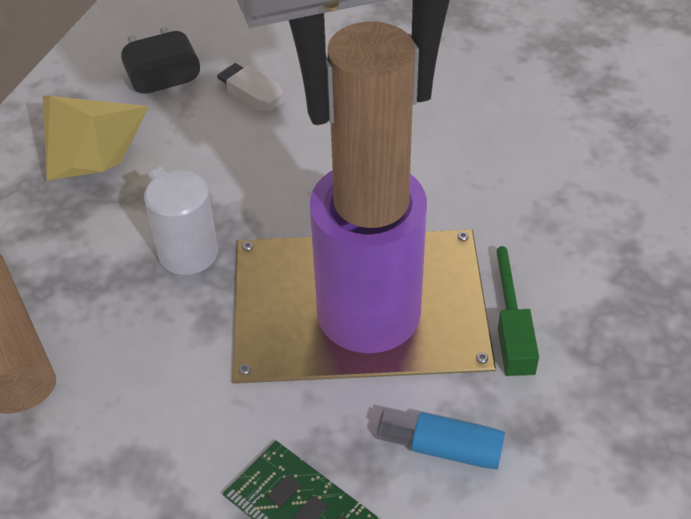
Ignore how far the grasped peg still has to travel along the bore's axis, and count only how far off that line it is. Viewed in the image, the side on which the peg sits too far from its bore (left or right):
Right

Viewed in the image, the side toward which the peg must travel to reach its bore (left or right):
Left

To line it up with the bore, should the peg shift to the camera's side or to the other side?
the other side

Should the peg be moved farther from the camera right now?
Yes
